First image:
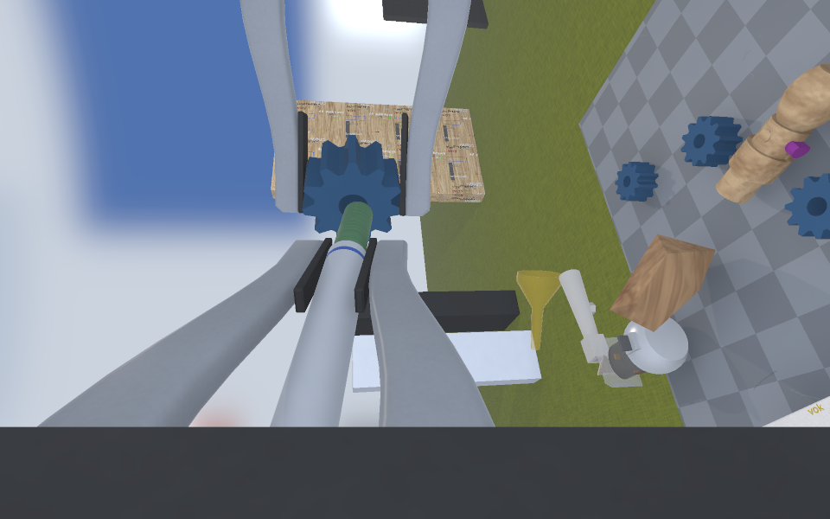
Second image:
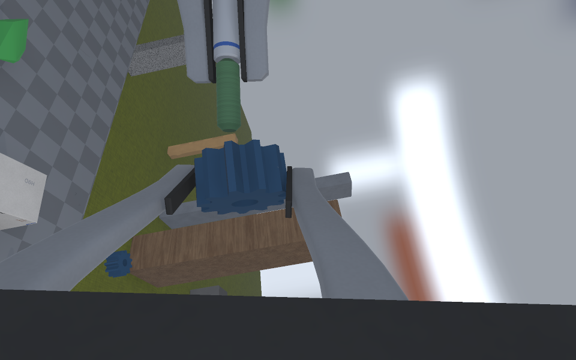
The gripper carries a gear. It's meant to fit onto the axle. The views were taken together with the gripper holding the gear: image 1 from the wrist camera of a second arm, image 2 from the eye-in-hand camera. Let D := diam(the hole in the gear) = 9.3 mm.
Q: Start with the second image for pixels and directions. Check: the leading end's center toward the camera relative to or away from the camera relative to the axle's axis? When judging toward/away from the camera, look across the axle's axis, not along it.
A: Away
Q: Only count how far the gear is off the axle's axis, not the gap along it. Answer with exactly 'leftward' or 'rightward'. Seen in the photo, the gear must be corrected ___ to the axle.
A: leftward
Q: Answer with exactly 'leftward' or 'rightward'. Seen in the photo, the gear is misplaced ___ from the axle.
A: rightward
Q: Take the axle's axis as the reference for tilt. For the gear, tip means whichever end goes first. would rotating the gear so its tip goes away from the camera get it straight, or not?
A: no
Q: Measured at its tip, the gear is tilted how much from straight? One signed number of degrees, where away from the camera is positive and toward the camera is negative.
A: +14°
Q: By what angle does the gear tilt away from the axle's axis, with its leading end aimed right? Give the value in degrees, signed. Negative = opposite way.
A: -4
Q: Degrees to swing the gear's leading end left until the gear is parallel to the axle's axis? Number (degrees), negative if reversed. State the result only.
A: -4
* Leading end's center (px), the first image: x=353, y=206
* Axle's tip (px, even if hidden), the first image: x=359, y=212
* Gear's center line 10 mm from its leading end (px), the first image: x=352, y=187
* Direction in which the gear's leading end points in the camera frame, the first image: [0.11, 0.70, -0.71]
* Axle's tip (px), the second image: x=229, y=130
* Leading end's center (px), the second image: x=240, y=159
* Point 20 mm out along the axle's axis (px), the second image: x=230, y=187
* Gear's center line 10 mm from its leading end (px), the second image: x=243, y=185
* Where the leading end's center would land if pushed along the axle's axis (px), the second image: x=239, y=132
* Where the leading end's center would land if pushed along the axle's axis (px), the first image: x=349, y=220
